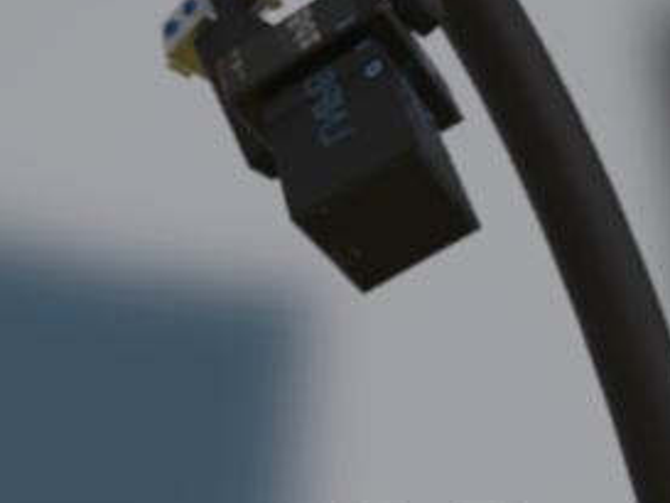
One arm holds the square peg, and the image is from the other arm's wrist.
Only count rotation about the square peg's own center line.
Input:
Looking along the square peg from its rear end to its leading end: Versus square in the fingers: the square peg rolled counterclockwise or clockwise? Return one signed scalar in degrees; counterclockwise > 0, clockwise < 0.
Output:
+16
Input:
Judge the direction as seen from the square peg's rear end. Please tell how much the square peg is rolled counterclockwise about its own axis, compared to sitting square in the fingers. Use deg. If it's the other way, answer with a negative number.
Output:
+16
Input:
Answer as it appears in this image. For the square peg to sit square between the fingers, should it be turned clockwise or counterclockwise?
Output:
counterclockwise
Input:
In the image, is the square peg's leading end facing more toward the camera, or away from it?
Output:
toward
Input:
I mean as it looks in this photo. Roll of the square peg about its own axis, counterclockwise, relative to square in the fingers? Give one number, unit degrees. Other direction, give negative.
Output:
-16
